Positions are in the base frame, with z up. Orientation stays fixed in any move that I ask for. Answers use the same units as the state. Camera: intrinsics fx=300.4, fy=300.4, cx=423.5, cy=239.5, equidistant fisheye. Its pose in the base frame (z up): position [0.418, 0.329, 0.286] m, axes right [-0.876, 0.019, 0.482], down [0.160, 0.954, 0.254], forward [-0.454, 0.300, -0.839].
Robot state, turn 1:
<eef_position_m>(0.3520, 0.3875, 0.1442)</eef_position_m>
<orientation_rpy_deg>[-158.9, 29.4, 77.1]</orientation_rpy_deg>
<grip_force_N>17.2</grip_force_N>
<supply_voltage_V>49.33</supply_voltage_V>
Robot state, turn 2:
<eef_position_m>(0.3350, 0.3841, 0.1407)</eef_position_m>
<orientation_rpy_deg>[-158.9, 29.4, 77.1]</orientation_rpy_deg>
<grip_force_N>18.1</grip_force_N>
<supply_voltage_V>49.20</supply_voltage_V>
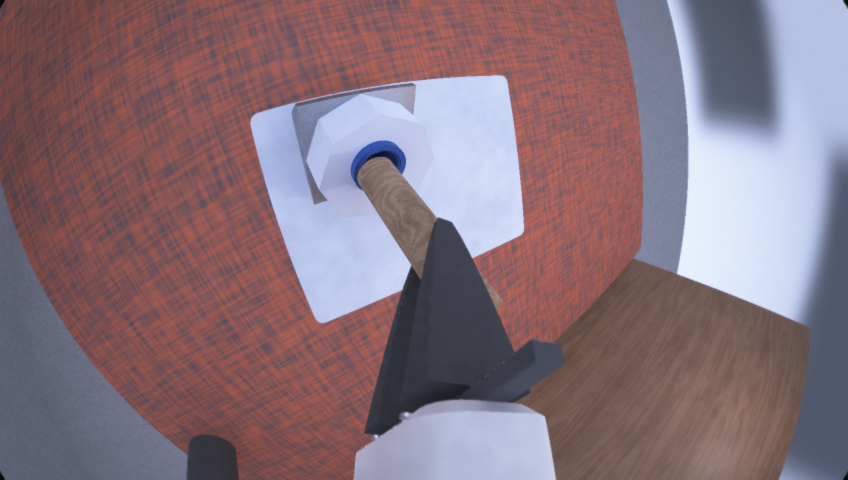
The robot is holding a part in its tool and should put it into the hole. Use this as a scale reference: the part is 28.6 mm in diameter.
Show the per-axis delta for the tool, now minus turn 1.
(-0.0170, -0.0034, -0.0035)

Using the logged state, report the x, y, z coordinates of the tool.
(0.3350, 0.3841, 0.1407)

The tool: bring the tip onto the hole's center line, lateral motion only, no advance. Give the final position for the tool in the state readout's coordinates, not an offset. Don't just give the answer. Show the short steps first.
Now at (0.3350, 0.3841, 0.1407)
Move by (-0.0068, 0.0008, -0.0012)
x: 0.3350 - 0.0068 = 0.3282
y: 0.3841 + 0.0008 = 0.3849
z: 0.1407 - 0.0012 = 0.1395
So: (0.3282, 0.3849, 0.1395)

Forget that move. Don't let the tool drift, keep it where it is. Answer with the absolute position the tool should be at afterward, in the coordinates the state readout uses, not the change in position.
(0.3350, 0.3841, 0.1407)
